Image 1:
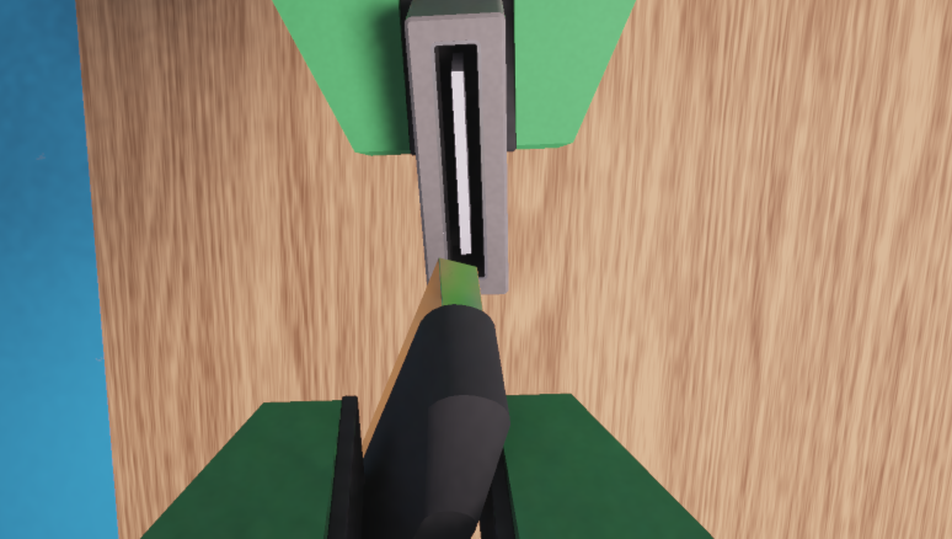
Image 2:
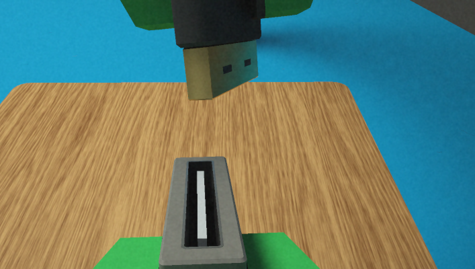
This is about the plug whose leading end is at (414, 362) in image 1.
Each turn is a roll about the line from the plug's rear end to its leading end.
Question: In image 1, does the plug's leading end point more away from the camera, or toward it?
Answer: away

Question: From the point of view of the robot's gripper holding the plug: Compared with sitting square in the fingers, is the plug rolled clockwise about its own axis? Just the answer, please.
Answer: yes

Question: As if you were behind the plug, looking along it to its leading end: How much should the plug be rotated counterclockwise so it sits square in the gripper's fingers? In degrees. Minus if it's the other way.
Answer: 19

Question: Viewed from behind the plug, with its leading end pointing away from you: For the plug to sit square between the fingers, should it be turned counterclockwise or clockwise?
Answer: counterclockwise

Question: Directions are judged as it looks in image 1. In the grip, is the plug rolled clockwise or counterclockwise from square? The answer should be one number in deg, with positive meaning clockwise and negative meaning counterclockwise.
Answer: 19
